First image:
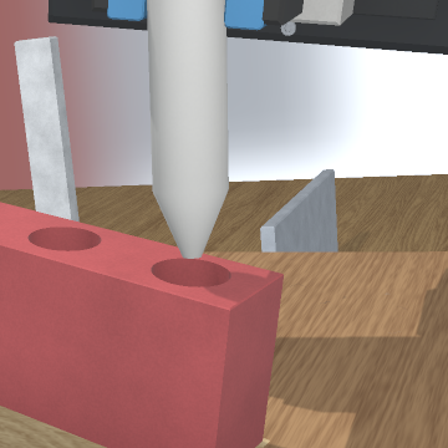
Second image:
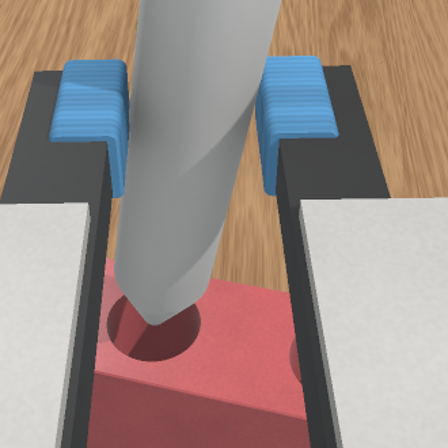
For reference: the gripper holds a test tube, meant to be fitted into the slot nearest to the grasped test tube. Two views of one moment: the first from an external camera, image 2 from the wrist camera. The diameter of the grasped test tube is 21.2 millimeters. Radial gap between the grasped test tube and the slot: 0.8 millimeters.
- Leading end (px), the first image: (192,256)
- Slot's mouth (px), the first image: (190,272)
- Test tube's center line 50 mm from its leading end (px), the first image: (188,77)
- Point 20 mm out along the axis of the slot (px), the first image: (196,205)
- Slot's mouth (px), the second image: (153,321)
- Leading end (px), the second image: (154,315)
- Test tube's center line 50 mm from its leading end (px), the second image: (178,177)
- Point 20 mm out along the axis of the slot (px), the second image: (149,265)
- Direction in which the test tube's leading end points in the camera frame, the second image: [-0.11, 0.69, 0.72]
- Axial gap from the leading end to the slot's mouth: 4 mm
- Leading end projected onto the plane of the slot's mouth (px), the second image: (155,326)
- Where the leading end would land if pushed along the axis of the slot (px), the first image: (190,270)
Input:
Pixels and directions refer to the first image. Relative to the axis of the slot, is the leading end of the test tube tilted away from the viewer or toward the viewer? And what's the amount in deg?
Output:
Toward, 9.0°
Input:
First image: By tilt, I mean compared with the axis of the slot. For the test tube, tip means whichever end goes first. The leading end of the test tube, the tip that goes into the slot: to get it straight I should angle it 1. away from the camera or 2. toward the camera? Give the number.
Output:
1
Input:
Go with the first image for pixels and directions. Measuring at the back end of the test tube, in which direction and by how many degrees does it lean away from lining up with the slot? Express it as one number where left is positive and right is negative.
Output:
+6.2°
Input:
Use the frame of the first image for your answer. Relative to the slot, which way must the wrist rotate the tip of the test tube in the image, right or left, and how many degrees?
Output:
Left, 6.2 degrees
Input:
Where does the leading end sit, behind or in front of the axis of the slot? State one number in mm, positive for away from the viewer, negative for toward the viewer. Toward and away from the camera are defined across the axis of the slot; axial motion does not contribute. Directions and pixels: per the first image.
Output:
+1
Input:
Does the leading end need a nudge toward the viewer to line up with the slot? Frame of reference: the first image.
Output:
Yes
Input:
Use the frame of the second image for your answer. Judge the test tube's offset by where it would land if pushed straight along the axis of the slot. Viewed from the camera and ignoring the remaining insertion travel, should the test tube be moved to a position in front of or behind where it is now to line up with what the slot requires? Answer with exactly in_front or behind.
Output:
behind
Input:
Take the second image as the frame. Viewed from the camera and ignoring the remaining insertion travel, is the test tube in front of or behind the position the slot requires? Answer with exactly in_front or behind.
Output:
in_front
